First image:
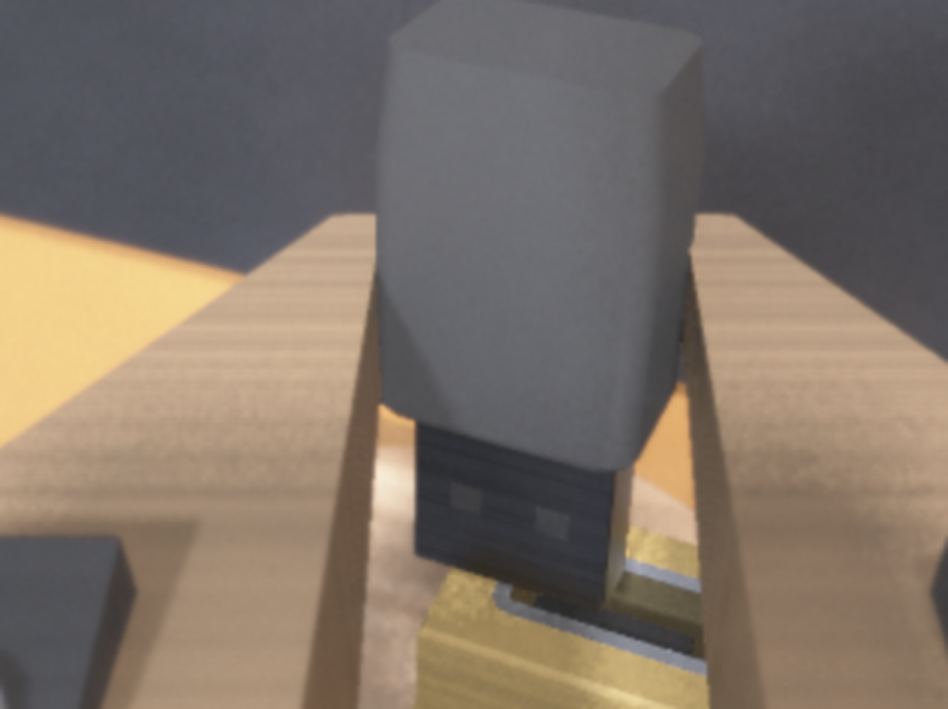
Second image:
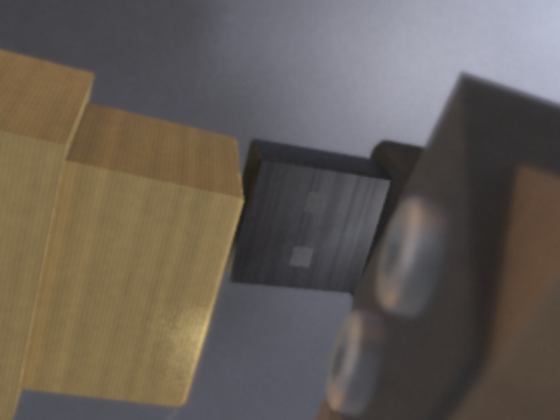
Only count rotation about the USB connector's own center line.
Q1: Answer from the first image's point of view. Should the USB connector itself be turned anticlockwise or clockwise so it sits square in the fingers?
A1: anticlockwise
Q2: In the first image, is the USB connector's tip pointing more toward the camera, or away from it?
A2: away
